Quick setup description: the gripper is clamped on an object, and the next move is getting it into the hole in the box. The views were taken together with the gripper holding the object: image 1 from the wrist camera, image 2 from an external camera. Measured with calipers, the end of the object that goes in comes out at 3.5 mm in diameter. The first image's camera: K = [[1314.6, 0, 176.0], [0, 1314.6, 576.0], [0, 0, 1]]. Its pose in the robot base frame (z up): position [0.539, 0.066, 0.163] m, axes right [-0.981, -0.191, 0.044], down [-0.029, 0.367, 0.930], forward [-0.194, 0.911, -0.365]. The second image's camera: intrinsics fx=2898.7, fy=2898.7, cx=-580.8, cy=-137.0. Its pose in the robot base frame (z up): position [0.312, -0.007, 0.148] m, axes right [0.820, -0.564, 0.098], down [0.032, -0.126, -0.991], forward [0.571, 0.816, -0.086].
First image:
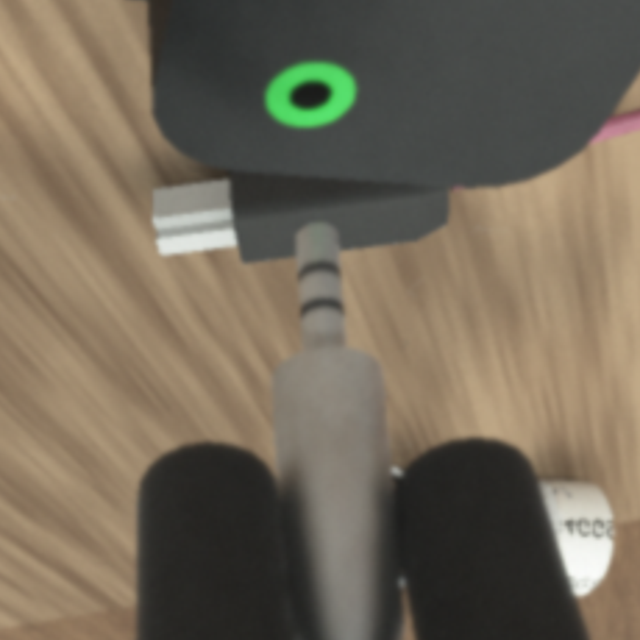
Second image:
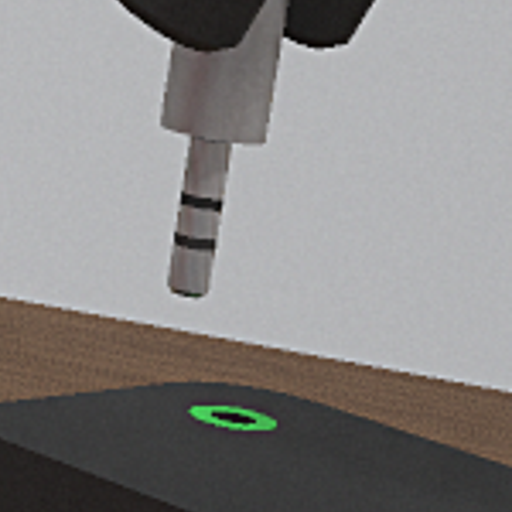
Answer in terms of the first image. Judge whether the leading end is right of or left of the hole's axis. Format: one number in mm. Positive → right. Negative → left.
-0.6

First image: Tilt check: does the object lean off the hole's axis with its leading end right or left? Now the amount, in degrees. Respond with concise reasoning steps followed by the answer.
Leading end at [316, 231]
30 mm back along its center line: [340, 562]
If it were straight, that would be at [349, 566]
The difference has a component of 9.1 px left
At about 13.53 px/mm, that's 9.1 / 13.53 = 0.7 mm
Its rear end leans asin(0.7 / 30) = 1° that way, so its leading end points right
So: Right, 1 degree

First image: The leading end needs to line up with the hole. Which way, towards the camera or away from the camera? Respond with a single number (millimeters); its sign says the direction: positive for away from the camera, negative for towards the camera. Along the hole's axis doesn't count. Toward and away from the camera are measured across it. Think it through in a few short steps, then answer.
The first image: leading end at [316, 231], hole at [310, 95]
The second image: leading end at [186, 294], hole at [233, 418]
Let g be the gap along the axis, d the offset away from the first image's camera, and s the offset to the right in the first image
s ≈ -0.6 mm
In the first image it looks 10.7 mm out along the axis: 0.76 g + 0.66 d = 10.7
In the second image it looks -5.0 mm across the axis (right is positive): -0.95 d - 0.31 s = -5.0
Solving: g = 9.3 mm, d = 5.5 mm
So: -5.5
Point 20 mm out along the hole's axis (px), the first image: [331, 303]
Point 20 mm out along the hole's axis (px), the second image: [262, 184]
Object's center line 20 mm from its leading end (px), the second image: [223, 63]
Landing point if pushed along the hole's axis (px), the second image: [173, 401]
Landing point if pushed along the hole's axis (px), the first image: [307, 140]

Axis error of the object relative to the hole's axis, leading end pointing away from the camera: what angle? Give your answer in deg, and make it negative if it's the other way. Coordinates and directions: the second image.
-1

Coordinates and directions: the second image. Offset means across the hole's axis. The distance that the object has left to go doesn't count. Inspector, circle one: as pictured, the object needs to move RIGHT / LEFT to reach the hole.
Right

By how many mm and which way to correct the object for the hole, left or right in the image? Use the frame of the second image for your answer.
5.0 mm right
